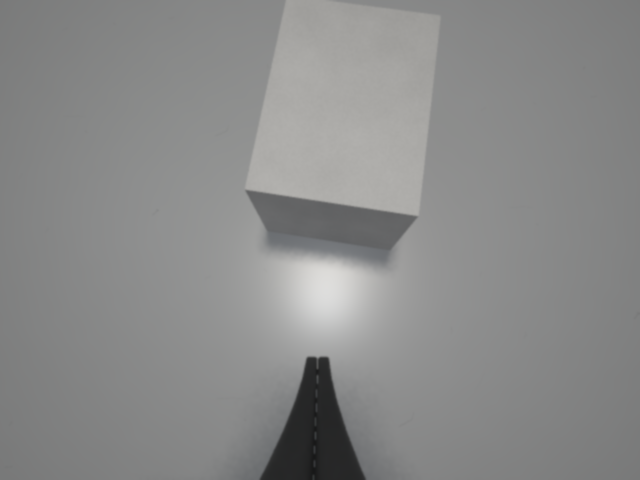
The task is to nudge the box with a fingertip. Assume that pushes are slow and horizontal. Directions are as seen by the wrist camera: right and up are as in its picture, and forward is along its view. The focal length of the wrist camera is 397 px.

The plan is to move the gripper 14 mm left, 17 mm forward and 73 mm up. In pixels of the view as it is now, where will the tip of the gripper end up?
(280, 161)

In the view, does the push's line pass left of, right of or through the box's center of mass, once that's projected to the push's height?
Left of it

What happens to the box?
It slides, and turns clockwise by about 15° (seen from above).
